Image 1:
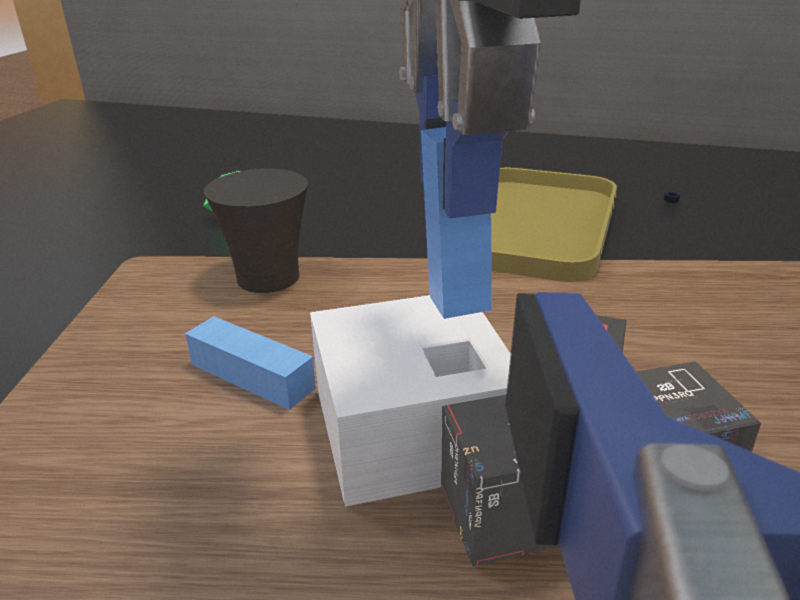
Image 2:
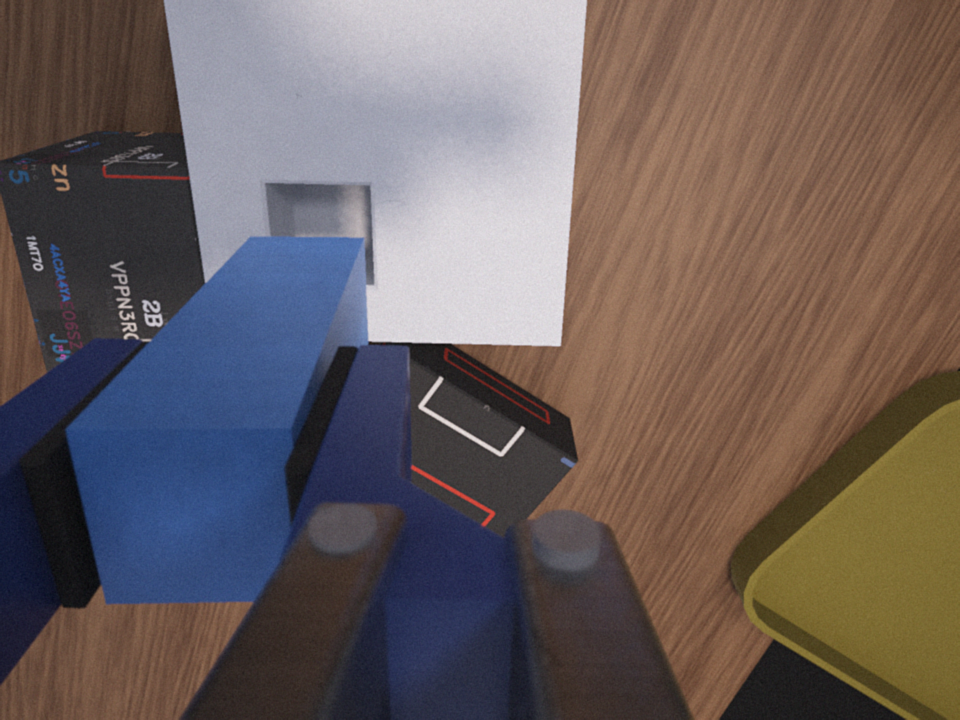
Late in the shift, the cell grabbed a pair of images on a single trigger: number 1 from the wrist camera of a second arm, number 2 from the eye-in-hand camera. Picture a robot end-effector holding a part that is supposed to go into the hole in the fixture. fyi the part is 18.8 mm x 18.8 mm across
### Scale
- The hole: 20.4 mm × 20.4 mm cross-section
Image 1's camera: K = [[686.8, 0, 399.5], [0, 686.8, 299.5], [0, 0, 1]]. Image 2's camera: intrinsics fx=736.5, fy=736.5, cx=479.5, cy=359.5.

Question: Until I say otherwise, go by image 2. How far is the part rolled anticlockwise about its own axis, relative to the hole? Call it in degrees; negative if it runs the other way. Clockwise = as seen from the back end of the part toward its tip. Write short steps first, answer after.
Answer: Across its tip, its midline runs from (256, 290) to (366, 290)
Matched to the hole, that would run from (256, 290) to (366, 290)
So it's rolled about 0°
=> 0

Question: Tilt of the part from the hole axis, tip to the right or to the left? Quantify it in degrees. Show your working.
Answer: Tip at (311, 290)
50 mm back along its center line: (238, 432)
If it were straight, that would be at (213, 445)
The difference has a component of 27.5 px to the right
At about 8.99 px/mm, that's 27.5 / 8.99 = 3.1 mm
Its back end leans asin(3.1 / 50) = 4° that way, so its tip points to the left
=> Left, 4 degrees

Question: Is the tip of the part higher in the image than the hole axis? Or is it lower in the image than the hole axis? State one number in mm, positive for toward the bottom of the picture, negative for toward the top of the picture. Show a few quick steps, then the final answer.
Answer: Tip at (311, 290), hole at (320, 236)
Gap along the axis ≈ 22.5 mm
Pushed straight in, it lands at (336, 251)
Its miss has a component of 15.1 px toward the bottom of the picture
Scale that way ≈ 4.89 px/mm
Offset = 15.1 / 4.89 = 3.1 mm
=> +3.1

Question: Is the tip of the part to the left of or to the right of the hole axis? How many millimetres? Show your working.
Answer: Tip at (311, 290), hole at (320, 236)
Gap along the axis ≈ 22.5 mm
Pushed straight in, it lands at (336, 251)
Its miss has a component of 14.1 px to the right
Scale that way ≈ 5.01 px/mm
Offset = 14.1 / 5.01 = 2.8 mm
=> Right, 2.8 mm

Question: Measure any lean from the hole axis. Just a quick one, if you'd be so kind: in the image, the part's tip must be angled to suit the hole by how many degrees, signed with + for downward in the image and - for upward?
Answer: -2°

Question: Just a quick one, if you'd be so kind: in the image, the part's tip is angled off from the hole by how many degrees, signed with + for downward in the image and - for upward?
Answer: +2°

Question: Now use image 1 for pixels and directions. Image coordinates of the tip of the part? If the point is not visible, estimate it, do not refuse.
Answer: (460, 303)

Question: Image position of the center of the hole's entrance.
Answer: (453, 356)

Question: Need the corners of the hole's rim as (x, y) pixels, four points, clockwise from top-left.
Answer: (422, 346), (469, 339), (486, 367), (436, 375)

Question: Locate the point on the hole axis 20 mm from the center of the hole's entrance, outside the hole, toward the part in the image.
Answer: (454, 314)

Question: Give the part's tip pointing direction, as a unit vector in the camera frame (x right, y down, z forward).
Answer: [0.07, 0.88, 0.46]

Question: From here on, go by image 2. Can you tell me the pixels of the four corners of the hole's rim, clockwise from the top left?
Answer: (263, 183), (369, 186), (374, 286), (274, 284)

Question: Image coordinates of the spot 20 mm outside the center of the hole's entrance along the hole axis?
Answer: (296, 268)

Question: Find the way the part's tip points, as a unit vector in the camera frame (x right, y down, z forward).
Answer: [-0.05, -0.40, 0.92]

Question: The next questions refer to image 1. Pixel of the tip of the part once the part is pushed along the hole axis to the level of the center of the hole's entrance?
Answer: (458, 351)
